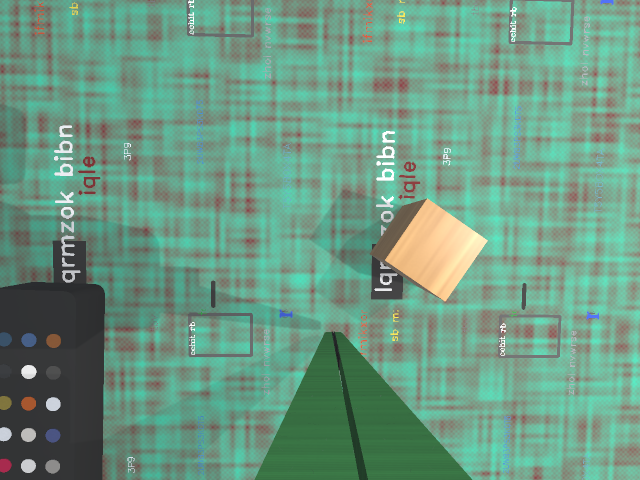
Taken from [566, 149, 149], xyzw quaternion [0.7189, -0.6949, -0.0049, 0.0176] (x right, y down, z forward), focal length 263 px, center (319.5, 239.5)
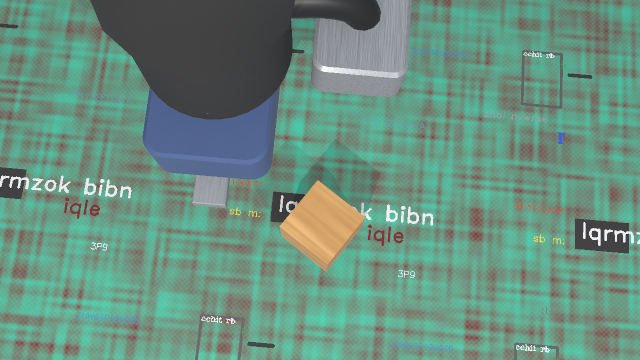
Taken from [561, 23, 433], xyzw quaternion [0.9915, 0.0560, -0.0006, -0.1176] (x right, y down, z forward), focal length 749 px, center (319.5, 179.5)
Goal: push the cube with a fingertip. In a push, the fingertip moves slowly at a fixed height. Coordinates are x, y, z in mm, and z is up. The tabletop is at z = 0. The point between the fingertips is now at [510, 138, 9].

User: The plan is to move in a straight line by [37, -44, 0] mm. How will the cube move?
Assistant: It slides, and turns counterclockwise by about 30° (seen from above).

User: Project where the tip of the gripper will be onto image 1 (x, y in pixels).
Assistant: [416, 269]

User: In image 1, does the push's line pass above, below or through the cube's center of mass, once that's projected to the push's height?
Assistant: Below it
